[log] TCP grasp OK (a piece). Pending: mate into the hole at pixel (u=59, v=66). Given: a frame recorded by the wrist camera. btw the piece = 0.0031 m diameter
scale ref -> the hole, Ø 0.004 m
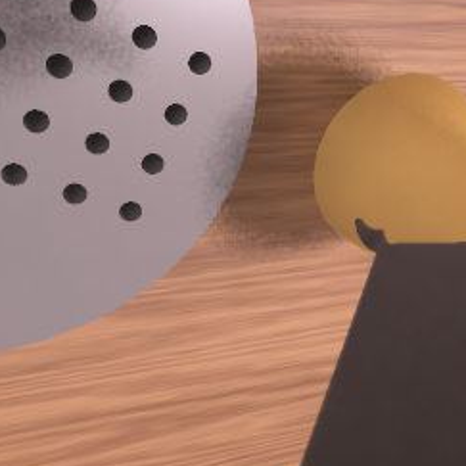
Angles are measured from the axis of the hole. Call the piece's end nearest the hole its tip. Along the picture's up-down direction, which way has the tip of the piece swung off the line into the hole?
Downward

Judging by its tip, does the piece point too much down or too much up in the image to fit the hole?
down

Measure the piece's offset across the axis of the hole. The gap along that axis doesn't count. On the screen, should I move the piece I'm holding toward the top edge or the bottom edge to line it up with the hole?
top

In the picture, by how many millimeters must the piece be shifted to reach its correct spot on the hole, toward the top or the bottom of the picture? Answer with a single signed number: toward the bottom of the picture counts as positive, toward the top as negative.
-8.1 mm

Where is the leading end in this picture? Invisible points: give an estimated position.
[361, 227]

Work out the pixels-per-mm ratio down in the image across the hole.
6.4

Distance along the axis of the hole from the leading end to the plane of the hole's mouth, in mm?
56.9 mm

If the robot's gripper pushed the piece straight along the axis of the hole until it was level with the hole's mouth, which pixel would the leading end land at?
[231, 84]
